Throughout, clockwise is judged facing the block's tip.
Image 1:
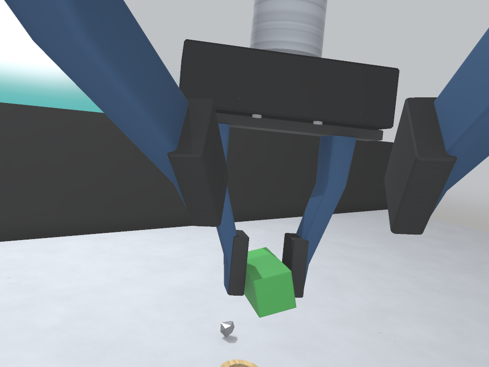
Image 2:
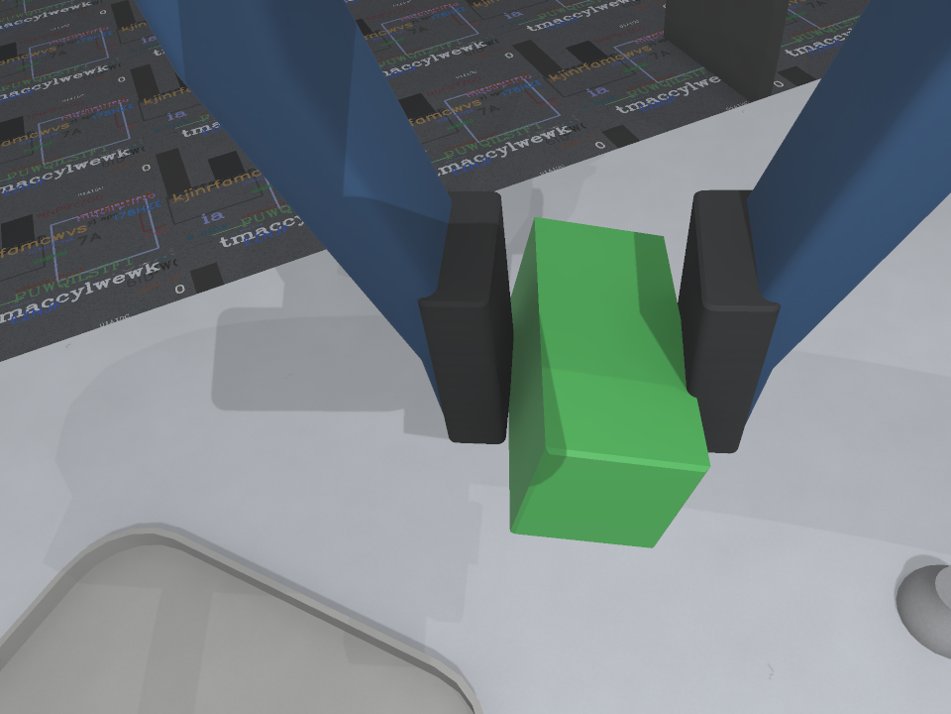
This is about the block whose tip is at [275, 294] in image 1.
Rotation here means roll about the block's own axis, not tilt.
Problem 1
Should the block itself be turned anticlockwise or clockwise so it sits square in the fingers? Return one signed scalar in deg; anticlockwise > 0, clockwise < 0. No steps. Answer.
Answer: -15
